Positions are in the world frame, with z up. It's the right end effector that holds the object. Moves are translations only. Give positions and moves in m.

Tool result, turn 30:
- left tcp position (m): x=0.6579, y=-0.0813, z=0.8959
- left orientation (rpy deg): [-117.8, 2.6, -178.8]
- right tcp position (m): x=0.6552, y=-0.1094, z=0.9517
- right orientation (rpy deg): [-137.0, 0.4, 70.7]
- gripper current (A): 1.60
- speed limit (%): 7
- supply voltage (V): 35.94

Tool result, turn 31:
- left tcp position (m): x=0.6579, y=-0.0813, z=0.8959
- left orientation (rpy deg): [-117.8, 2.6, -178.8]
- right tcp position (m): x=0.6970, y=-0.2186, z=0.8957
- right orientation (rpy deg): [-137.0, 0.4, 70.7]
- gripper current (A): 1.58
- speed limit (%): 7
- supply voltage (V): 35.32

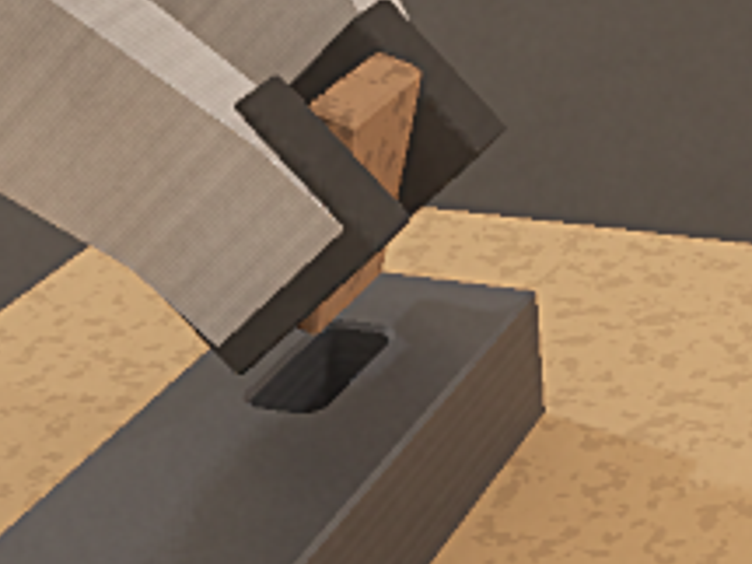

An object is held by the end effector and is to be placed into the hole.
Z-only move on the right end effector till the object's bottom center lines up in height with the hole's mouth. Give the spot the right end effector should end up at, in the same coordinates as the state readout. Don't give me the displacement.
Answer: x=0.6970, y=-0.2186, z=0.8886
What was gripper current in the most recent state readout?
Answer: 1.58 A
